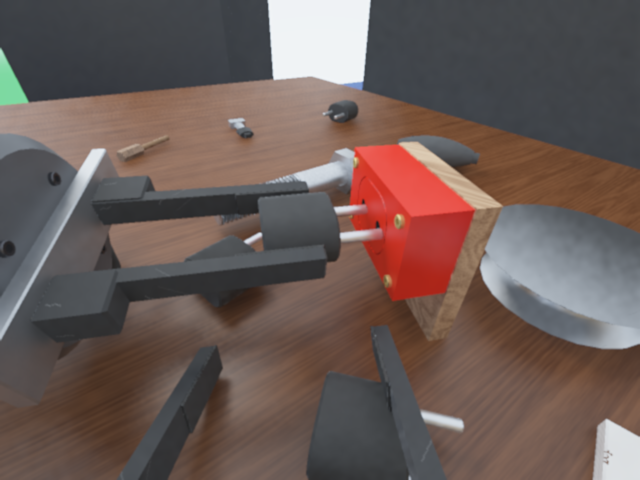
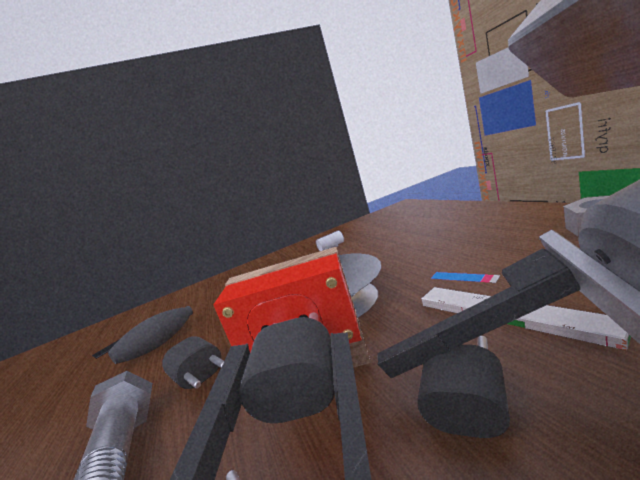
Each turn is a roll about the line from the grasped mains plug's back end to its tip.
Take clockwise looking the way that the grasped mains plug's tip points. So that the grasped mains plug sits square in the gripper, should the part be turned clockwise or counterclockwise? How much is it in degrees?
clockwise, 8°
